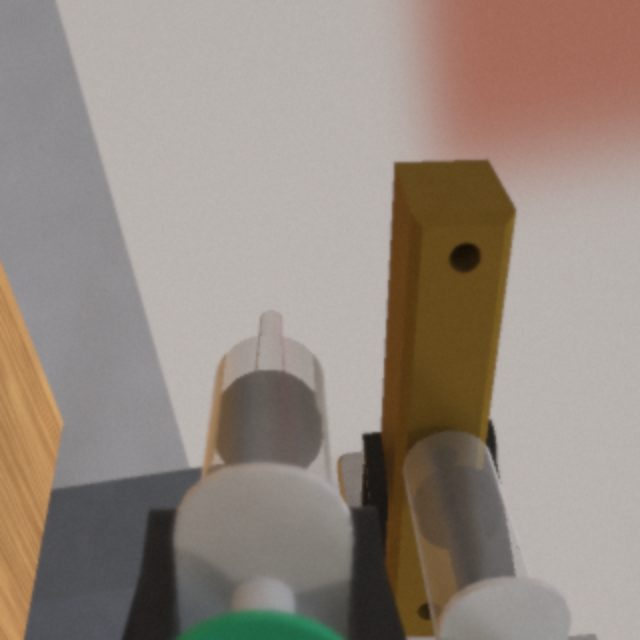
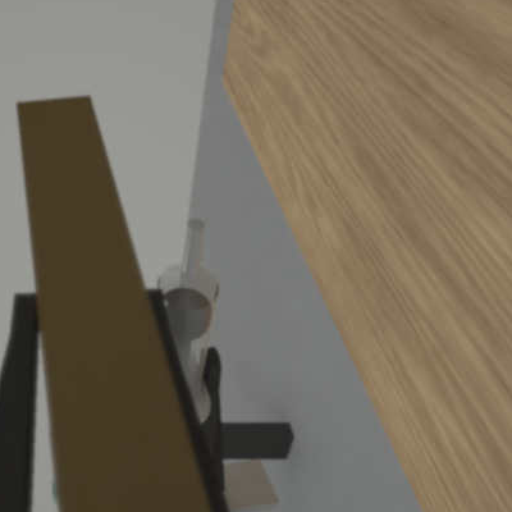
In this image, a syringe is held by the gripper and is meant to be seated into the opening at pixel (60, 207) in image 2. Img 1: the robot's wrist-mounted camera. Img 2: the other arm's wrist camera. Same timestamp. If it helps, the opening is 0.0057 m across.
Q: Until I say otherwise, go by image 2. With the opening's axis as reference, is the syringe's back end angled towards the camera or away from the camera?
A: Away
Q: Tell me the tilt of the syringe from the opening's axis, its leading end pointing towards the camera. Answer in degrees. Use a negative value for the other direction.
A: 4
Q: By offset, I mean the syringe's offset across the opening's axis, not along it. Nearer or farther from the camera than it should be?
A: nearer
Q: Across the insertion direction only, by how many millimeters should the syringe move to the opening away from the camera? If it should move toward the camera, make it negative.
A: +3.3 mm
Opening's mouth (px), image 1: (465, 258)
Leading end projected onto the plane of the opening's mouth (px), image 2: (197, 218)
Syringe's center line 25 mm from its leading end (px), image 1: (269, 385)
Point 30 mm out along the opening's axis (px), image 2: (65, 285)
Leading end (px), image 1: (271, 320)
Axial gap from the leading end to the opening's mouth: 1.8 mm
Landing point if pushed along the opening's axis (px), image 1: (271, 316)
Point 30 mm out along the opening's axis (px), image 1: (498, 340)
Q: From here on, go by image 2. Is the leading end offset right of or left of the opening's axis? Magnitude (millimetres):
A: Right, 36.0 mm
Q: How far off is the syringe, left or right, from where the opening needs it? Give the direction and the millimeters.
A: 36.0 mm right
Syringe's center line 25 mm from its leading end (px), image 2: (187, 286)
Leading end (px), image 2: (196, 224)
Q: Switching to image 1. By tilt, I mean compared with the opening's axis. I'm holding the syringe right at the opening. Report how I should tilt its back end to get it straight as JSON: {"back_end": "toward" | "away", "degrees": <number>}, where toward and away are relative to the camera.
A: {"back_end": "away", "degrees": 4}
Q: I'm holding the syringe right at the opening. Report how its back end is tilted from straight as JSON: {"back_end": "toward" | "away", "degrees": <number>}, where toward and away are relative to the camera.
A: {"back_end": "toward", "degrees": 4}
